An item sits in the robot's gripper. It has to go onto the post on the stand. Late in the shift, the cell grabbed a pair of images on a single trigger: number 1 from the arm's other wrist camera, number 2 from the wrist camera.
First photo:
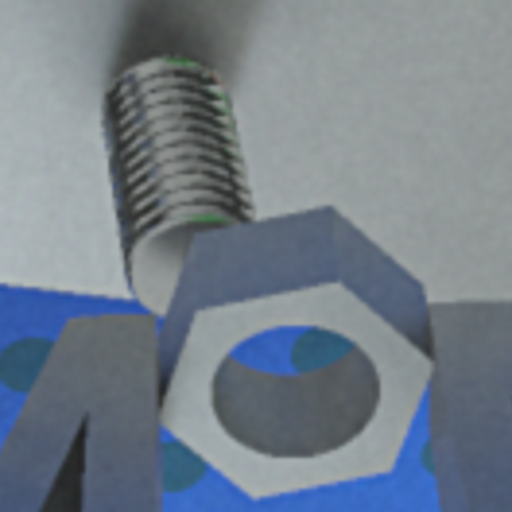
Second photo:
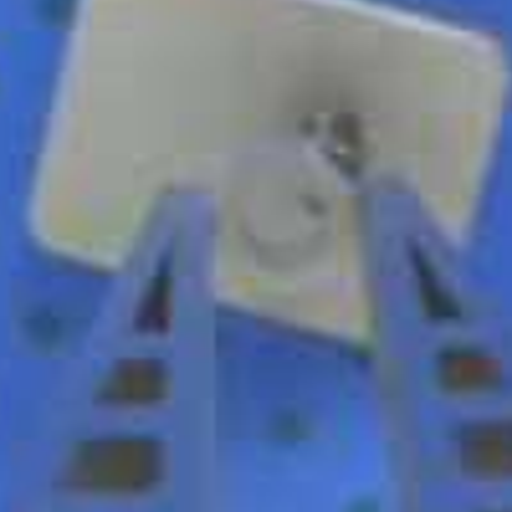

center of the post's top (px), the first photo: (196, 271)
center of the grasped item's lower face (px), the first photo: (289, 309)
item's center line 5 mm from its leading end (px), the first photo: (293, 370)
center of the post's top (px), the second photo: (329, 183)
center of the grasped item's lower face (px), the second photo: (283, 202)
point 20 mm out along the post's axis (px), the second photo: (320, 254)
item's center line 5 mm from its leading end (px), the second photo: (285, 223)
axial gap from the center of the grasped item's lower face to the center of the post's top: 4 mm
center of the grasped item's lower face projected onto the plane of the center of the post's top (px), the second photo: (286, 188)
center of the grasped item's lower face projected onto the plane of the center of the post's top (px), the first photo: (277, 255)
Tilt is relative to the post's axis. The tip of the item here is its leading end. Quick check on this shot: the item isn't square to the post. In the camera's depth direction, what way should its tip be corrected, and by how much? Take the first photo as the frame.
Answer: Toward the camera, 5°
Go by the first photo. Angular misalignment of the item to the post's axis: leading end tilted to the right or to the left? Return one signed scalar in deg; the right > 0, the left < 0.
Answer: 5
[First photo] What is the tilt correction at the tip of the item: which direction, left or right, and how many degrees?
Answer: Left, 5°
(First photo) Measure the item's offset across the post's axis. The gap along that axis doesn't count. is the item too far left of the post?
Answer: no
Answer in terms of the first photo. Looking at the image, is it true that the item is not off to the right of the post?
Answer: No
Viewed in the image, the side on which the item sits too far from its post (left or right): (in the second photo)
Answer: Left
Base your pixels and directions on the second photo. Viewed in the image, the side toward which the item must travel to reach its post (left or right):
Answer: Right
